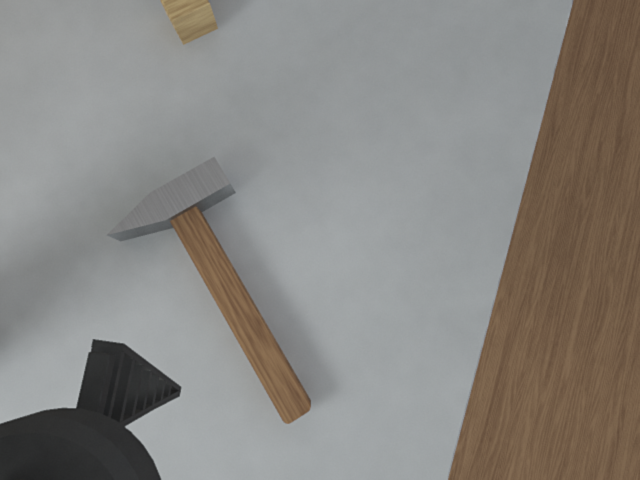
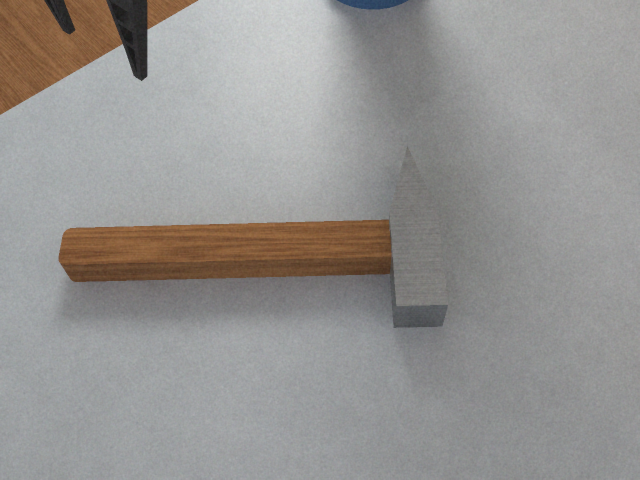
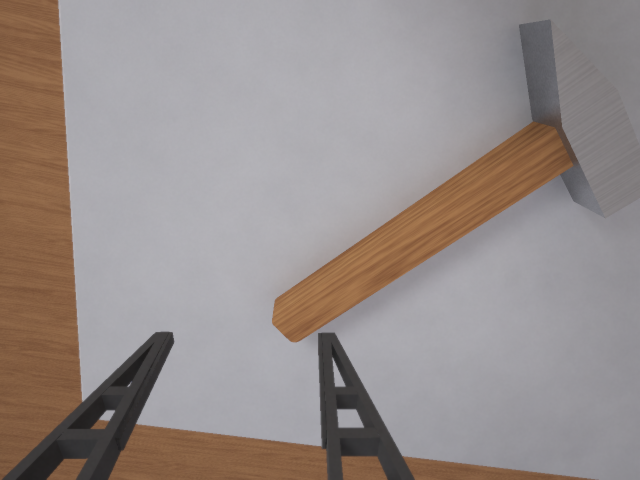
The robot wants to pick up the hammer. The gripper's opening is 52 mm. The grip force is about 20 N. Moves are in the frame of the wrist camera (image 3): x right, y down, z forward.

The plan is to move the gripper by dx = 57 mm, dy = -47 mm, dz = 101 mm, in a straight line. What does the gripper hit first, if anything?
The hammer

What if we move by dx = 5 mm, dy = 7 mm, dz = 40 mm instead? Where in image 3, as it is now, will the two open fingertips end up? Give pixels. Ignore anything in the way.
[217, 330] and [329, 330]

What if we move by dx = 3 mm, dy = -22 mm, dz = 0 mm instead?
[182, 277] and [326, 278]

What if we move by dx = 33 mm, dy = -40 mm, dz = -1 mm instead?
[264, 225] and [407, 227]

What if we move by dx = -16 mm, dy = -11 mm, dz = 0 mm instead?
[128, 306] and [273, 307]

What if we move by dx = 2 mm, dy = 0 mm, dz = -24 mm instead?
[149, 357] and [323, 357]

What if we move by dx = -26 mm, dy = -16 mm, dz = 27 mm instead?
[136, 284] and [257, 285]

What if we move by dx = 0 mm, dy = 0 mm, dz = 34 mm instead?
[202, 317] and [318, 318]

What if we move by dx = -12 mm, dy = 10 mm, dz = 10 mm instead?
[151, 355] and [286, 355]
